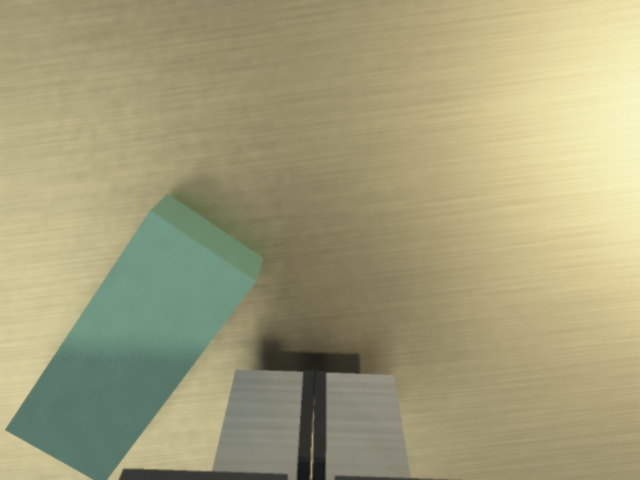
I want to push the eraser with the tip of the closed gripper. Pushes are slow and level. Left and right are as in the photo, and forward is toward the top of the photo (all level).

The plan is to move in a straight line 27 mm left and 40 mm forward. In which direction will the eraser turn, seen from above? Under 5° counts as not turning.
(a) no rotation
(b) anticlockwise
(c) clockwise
b
